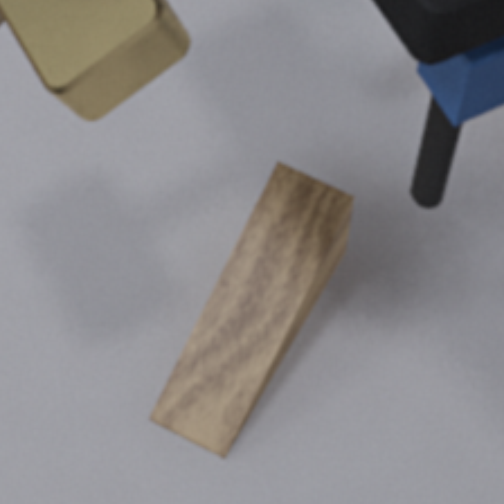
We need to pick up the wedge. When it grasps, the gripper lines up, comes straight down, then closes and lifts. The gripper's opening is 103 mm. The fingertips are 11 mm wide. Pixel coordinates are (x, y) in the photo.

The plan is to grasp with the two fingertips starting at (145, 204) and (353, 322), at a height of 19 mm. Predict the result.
It's held firmly, and lifts cleanly.
